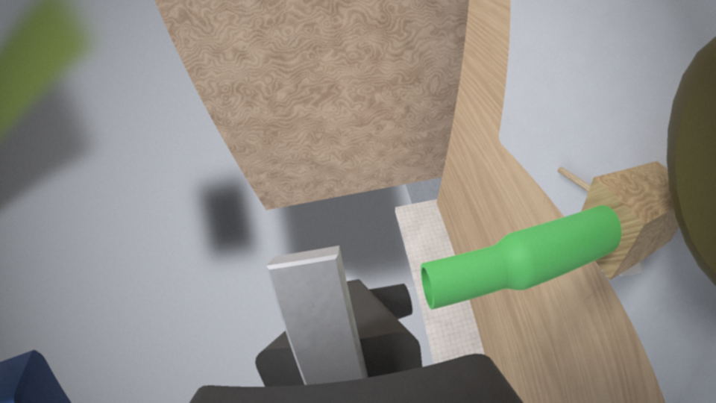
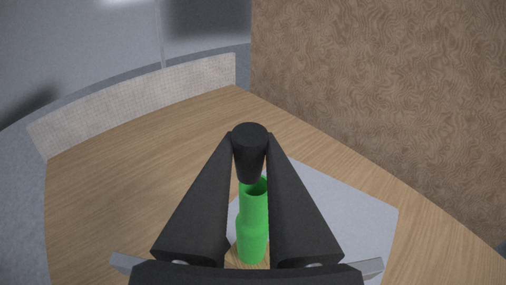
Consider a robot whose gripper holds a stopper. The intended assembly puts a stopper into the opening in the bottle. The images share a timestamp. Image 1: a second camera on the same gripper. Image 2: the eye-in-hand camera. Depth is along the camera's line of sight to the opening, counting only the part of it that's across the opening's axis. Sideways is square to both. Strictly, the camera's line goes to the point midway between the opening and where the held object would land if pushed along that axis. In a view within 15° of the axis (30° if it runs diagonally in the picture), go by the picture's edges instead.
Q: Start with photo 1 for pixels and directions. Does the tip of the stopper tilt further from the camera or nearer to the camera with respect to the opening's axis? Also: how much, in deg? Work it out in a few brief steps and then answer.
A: If it were straight, the stopper would be seen about 83° from end-on
It's seen about 78° from end-on
Its rear end leans 83 - 78 = 5° nearer to the camera, so its tip points further from the camera
So: 5 degrees further

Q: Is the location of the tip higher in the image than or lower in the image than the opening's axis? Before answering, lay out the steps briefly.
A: Tip at [407, 299], opening at [426, 286]
Gap along the axis ≈ 9.9 mm
Pushed straight in, it lands at [427, 294]
Its miss has a component of 8.0 px toward the bottom of the picture
Scale that way ≈ 2.11 px/mm
Offset = 8.0 / 2.11 = 3.8 mm
So: Lower

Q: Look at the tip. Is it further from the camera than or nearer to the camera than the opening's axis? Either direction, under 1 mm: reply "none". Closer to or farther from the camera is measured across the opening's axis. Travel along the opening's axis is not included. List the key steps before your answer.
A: Photo 1: tip at [407, 299], opening at [426, 286]
Photo 2: tip at [248, 175], opening at [255, 185]
Let g be the gap along the axis, d the offset away from photo 1's camera, and s the offset downward in photo 1
s ≈ 3.8 mm
In photo 1 it looks 10.1 mm out along the axis: 0.98 g + 0.2 d = 10.1
In photo 2 it looks 6.4 mm out along the axis: 0.64 g + 0.67 d - 0.38 s = 6.4
Solving: g = 9.8 mm, d = 2.3 mm
So: Further
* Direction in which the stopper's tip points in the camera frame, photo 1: [0.98, -0.19, 0.11]
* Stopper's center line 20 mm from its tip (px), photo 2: [249, 154]
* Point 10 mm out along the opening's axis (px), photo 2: [255, 175]
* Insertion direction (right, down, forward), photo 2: [-0.03, 0.78, 0.62]
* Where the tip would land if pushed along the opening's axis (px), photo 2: [248, 184]
